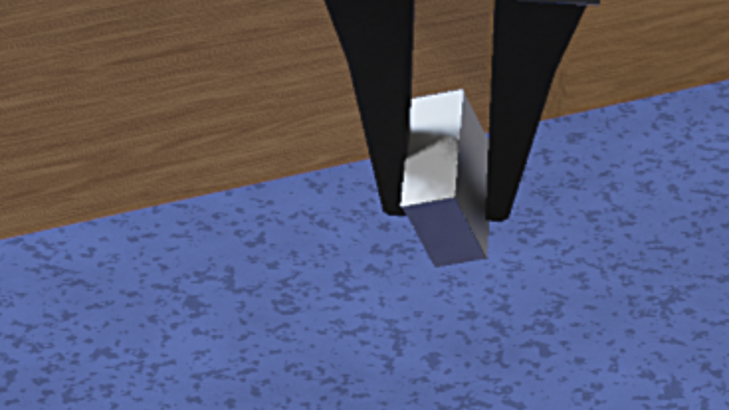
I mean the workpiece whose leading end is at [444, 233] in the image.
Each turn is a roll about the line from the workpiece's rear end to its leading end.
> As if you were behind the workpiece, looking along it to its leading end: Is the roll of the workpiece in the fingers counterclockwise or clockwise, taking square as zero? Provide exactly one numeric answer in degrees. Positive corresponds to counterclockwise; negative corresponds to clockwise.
-20
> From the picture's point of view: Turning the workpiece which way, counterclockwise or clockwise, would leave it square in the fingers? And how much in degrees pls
20° clockwise
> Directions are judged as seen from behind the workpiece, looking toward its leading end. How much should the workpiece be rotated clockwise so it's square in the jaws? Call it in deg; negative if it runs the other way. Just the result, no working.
-20
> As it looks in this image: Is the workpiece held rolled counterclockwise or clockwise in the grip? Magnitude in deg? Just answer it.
20° counterclockwise
